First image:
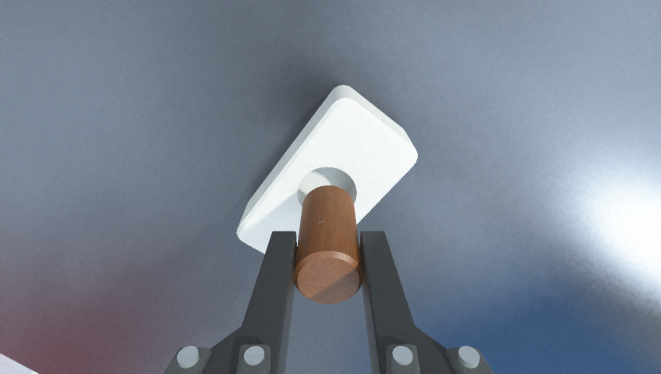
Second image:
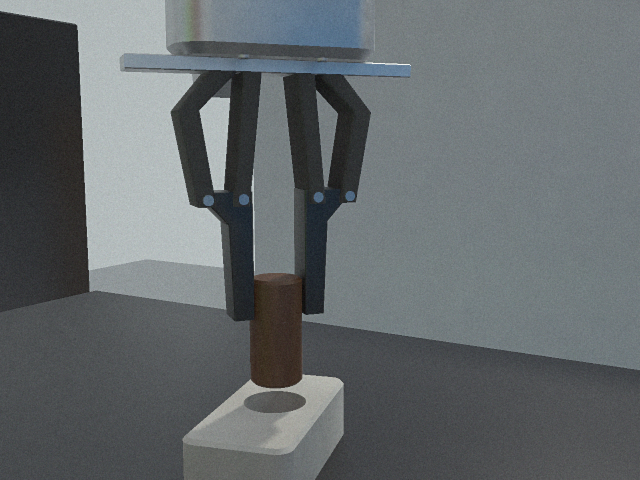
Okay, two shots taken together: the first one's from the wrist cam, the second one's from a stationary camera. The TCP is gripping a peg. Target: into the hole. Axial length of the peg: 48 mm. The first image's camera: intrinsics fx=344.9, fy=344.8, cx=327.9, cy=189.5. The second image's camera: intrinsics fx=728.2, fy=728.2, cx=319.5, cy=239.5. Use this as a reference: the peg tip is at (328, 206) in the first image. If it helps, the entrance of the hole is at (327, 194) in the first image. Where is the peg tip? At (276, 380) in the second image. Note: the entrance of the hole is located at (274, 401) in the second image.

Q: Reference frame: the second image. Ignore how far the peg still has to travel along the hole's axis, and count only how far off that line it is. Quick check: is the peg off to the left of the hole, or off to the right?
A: It's off to the right.

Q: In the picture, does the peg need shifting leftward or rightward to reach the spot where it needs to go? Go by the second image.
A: It needs shifting leftward.

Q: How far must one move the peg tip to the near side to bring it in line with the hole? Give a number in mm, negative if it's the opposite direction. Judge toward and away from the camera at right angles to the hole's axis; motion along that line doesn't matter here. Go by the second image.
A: -1
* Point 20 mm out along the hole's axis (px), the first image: (326, 216)
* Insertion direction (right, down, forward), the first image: [0.00, -0.48, 0.88]
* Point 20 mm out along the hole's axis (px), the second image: (274, 359)
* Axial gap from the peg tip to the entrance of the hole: 10 mm
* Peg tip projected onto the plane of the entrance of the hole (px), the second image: (276, 402)
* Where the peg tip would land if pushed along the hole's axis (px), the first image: (328, 195)

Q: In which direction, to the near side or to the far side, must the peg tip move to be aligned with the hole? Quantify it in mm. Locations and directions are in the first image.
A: 1 mm to the near side
